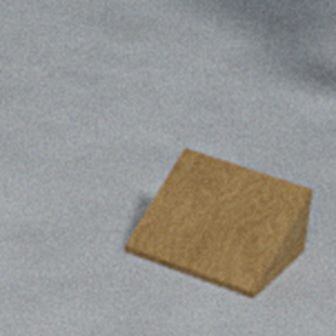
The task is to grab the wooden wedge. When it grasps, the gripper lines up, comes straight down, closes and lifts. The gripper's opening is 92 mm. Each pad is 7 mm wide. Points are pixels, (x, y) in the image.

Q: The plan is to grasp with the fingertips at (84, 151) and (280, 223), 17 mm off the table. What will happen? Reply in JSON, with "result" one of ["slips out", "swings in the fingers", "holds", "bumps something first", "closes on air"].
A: {"result": "bumps something first"}
